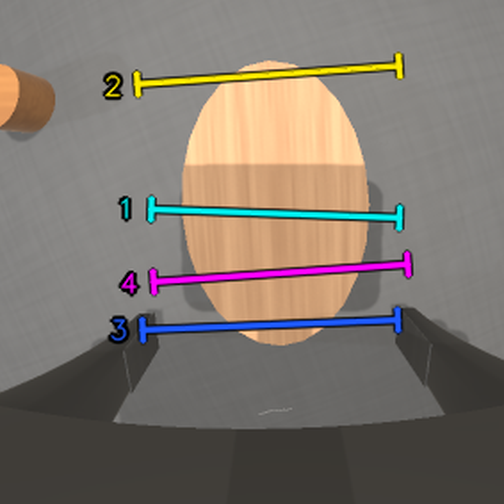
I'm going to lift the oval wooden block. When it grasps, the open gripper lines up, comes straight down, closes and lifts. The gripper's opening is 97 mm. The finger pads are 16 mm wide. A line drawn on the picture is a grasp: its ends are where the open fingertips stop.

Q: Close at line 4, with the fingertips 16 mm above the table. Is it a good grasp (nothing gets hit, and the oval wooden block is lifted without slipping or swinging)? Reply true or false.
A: true
